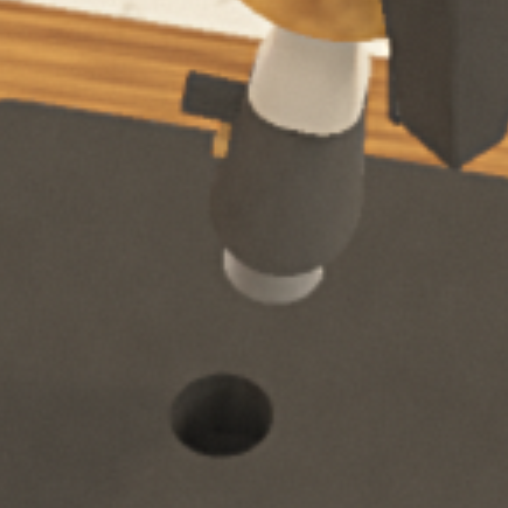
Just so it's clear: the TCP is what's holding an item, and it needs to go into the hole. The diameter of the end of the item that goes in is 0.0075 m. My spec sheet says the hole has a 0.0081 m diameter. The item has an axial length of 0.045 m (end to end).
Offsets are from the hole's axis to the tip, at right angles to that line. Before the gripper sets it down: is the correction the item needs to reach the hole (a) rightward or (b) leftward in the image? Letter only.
b
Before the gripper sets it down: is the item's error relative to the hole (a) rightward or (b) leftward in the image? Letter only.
a
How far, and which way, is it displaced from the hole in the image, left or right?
4 mm right
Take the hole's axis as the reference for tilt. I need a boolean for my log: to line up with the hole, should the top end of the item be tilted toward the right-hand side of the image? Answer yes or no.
no
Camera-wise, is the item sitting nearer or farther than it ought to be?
farther
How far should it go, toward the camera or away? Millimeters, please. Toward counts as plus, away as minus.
+4 mm
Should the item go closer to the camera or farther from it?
Closer
